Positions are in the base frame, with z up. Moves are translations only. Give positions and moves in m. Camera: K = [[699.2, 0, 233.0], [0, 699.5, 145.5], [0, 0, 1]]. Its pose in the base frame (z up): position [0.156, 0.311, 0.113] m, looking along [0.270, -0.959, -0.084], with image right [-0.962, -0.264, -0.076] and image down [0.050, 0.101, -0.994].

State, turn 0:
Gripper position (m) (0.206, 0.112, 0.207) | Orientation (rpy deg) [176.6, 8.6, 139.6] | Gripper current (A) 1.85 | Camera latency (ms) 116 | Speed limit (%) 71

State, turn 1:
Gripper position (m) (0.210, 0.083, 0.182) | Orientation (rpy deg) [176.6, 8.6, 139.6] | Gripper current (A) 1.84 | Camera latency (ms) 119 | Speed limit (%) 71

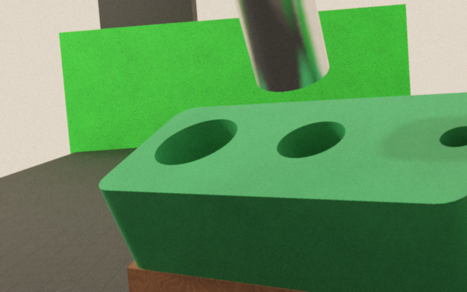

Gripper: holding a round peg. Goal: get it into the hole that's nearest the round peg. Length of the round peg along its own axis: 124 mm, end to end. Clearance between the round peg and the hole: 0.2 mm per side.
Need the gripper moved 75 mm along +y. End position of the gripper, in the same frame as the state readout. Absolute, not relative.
(0.210, 0.158, 0.182)

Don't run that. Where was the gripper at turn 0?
(0.206, 0.112, 0.207)

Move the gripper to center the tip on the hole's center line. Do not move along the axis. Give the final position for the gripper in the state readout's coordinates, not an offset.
(0.212, 0.081, 0.182)
